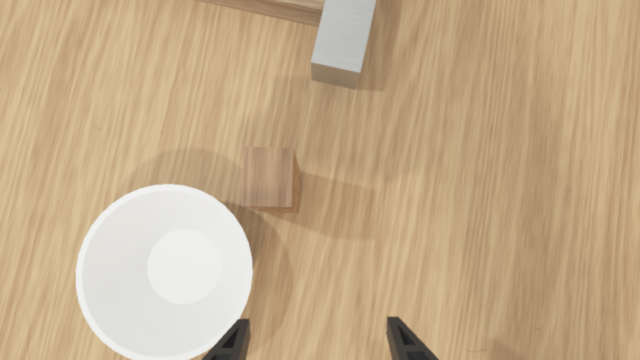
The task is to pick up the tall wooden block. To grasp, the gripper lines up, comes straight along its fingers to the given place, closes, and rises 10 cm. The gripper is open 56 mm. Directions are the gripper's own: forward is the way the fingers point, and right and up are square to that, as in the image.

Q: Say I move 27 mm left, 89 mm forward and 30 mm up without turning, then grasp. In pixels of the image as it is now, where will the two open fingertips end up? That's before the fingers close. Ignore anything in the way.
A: (224, 186) and (318, 185)

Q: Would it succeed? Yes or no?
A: Yes

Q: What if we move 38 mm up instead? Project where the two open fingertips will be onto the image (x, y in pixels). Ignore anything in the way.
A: (243, 244) and (390, 242)

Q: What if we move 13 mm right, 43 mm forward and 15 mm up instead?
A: (288, 245) and (400, 244)

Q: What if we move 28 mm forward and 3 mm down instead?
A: (259, 293) and (376, 291)

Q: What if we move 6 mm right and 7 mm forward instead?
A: (266, 316) and (398, 314)

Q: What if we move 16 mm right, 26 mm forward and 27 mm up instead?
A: (290, 239) and (414, 237)

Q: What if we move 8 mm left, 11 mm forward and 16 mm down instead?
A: (239, 339) and (363, 338)

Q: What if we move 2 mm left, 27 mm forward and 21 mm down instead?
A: (257, 326) and (371, 324)
